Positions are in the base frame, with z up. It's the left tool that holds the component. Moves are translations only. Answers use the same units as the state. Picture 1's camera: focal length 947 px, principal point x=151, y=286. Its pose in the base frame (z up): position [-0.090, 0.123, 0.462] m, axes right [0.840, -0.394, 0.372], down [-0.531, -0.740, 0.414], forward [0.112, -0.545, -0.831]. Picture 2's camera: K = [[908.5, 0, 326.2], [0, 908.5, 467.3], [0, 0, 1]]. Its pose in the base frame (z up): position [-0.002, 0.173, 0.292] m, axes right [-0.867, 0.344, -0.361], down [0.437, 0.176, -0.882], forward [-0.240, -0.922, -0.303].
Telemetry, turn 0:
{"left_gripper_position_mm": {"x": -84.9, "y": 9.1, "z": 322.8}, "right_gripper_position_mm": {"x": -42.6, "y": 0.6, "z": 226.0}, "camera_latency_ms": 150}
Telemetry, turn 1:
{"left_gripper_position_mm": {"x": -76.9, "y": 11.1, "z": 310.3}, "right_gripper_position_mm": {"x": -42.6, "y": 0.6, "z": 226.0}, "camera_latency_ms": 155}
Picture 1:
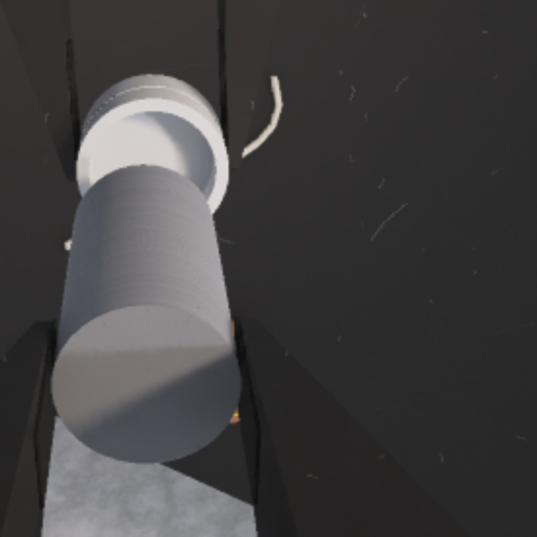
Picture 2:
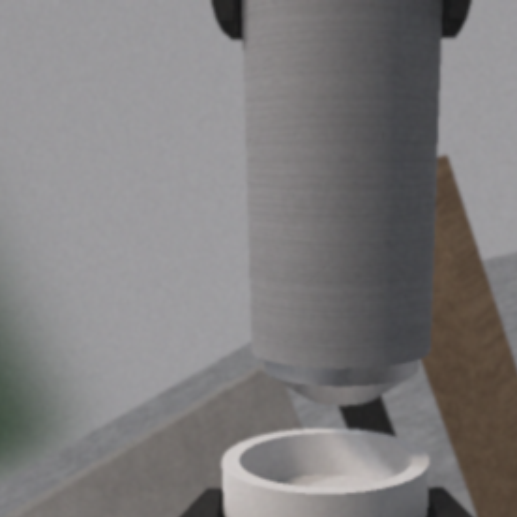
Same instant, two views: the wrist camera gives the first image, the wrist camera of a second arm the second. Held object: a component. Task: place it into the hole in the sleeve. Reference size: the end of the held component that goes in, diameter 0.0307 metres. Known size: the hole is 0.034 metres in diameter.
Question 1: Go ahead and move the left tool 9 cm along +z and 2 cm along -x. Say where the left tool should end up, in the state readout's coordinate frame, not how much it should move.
{"x": -96.9, "y": 11.1, "z": 400.3}

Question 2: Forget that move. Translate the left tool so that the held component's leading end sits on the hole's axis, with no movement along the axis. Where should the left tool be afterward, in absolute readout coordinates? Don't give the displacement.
{"x": -71.5, "y": 17.0, "z": 311.4}

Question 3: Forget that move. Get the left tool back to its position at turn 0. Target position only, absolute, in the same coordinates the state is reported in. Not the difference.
{"x": -84.9, "y": 9.1, "z": 322.8}
